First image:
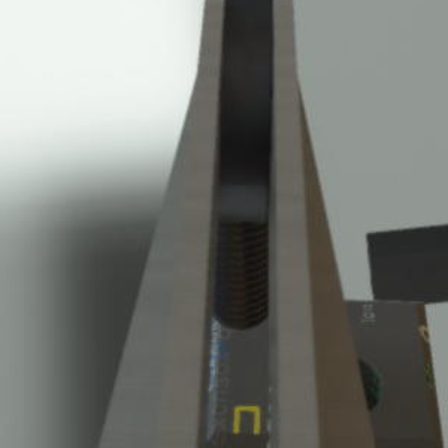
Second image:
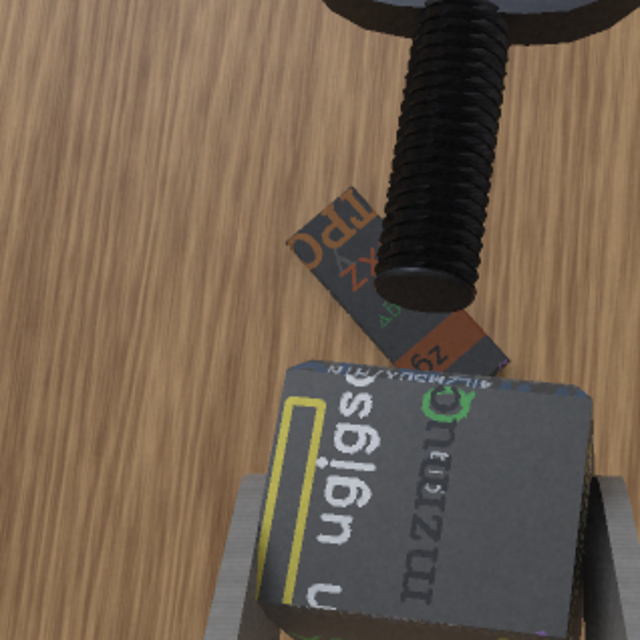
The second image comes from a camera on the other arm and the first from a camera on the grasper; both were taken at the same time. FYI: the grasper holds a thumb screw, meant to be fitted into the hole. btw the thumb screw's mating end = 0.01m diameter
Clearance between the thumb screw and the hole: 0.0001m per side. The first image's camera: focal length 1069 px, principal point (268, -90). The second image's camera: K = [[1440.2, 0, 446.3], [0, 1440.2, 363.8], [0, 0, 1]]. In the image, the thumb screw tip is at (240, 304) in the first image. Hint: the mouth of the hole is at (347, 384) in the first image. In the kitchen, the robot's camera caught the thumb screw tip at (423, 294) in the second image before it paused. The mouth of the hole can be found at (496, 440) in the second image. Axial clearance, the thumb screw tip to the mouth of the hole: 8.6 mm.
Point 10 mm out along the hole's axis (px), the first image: (351, 339)
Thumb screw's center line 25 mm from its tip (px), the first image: (243, 181)
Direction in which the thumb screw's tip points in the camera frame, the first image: [-0.03, 0.87, 0.49]
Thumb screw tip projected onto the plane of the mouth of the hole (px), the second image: (410, 380)
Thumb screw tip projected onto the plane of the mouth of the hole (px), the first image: (239, 342)

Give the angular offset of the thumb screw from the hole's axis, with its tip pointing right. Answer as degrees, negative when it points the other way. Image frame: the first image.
-0.3

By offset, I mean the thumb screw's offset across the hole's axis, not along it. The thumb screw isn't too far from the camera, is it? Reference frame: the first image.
Yes, it is.

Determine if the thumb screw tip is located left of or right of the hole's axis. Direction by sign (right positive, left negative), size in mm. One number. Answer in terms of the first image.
-16.8

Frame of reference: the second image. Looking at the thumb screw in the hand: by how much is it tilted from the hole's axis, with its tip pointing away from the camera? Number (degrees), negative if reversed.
-0.4
